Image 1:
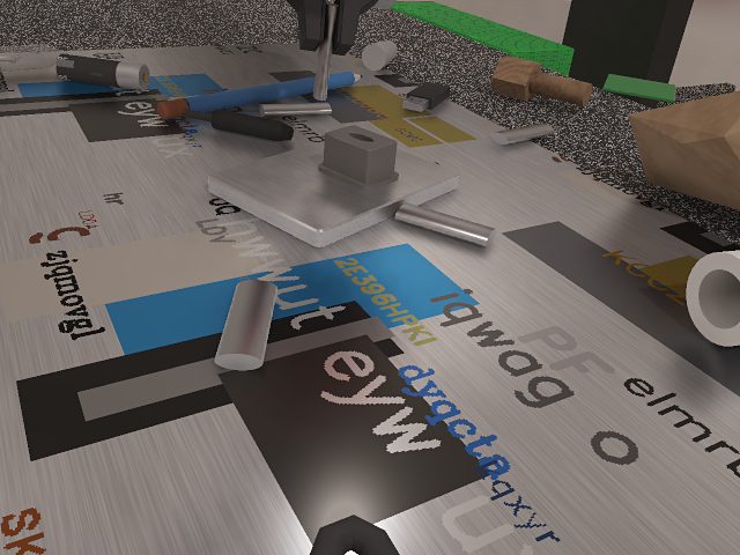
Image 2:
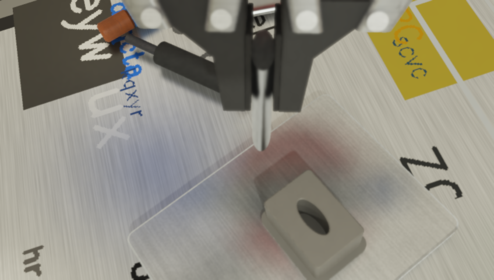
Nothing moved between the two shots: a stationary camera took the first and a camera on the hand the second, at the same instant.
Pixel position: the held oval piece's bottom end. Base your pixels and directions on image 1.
[319, 97]

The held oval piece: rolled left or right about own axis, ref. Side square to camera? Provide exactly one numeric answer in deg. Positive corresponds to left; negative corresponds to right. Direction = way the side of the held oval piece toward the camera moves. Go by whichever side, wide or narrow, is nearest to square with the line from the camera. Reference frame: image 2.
0

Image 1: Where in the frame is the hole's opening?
[361, 136]

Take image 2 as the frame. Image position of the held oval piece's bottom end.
[261, 132]

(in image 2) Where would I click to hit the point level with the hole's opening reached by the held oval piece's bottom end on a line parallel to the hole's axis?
[263, 146]

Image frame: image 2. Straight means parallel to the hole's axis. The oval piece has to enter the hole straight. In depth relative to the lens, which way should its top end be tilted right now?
Toward the lens

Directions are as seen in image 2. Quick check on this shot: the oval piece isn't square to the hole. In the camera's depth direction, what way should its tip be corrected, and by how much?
Away from the camera, 3°

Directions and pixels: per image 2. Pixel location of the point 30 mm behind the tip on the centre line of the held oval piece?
[262, 69]

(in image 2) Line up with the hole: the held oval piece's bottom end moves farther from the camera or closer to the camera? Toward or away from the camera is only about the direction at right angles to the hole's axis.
Closer

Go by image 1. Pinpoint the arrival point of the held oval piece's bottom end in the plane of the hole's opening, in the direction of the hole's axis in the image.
[318, 117]

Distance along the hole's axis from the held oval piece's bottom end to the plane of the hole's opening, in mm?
9.1 mm

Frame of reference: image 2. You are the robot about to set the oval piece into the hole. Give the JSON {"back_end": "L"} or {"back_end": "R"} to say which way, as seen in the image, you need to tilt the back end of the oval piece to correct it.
{"back_end": "L"}

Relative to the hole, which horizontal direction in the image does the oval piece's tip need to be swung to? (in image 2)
Right

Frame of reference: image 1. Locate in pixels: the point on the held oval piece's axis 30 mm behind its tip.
[329, 23]

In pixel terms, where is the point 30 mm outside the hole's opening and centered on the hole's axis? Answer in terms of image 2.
[313, 176]

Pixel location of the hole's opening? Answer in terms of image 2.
[312, 216]

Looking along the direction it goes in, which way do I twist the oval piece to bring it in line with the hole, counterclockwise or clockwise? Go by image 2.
Twist it 38° counterclockwise.

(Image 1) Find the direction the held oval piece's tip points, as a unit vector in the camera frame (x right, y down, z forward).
[-0.16, 0.89, 0.43]
